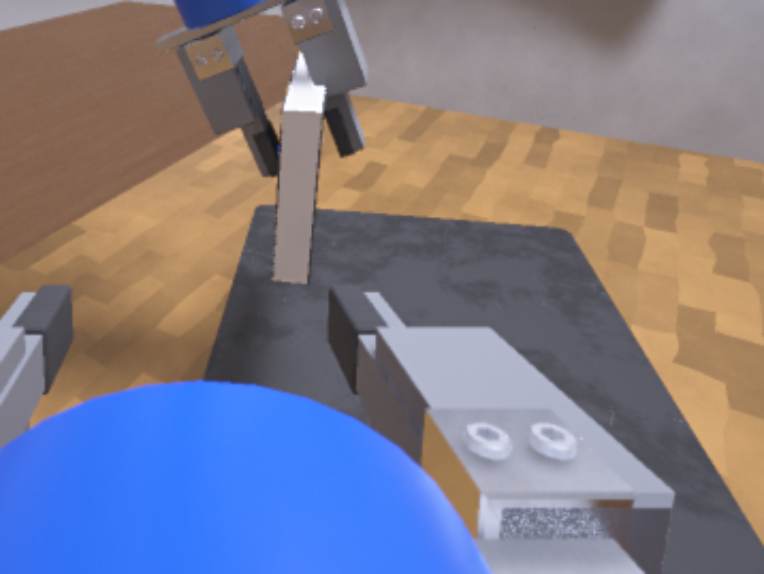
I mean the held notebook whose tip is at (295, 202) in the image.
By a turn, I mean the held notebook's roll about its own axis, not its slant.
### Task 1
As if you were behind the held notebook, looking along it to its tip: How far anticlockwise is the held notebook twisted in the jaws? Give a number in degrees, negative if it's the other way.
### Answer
24
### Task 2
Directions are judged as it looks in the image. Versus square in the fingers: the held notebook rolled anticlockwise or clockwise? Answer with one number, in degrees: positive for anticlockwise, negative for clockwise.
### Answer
-24
